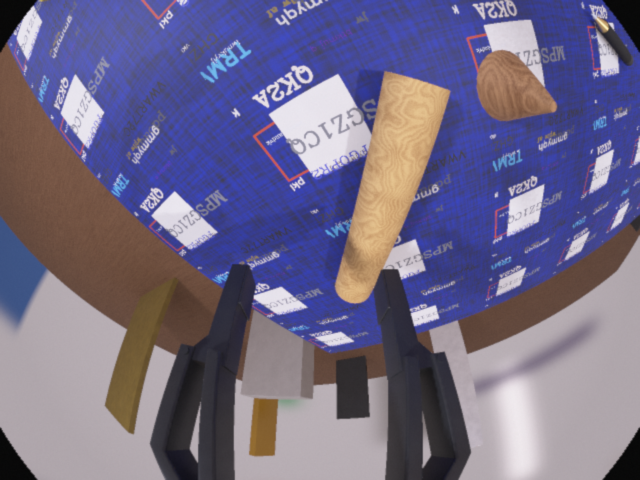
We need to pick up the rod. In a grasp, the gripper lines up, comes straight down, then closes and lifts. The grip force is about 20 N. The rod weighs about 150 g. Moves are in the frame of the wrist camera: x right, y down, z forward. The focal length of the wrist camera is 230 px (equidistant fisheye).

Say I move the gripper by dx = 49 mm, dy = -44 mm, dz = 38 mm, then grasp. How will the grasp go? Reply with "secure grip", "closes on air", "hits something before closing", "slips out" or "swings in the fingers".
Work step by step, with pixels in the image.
Open fingertips: (332, 209) and (423, 214)
Their height above the table: 21 mm
Way in: clear.
The fingers overlap it by 19 mm from their tips.
Width at the pads: 40 mm
Once gripped, the pads press on it about 5° from head-on.
Weight: about 150 g
Center of mass: (379, 213), 3 mm horizontally from the middle of where it's gripped
The pads can hold that.
Answer: secure grip

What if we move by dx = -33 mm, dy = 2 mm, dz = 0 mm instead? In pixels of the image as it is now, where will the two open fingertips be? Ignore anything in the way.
(204, 276) and (320, 283)

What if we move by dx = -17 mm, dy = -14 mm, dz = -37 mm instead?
(195, 254) and (359, 262)

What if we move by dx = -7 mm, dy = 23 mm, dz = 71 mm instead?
(268, 288) and (349, 291)

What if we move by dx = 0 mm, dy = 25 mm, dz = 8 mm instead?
(258, 312) and (372, 316)

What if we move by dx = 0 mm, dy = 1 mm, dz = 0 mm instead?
(253, 277) and (376, 281)

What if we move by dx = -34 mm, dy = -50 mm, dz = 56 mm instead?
(233, 206) and (318, 208)

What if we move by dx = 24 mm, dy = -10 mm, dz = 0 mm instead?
(292, 259) and (413, 262)
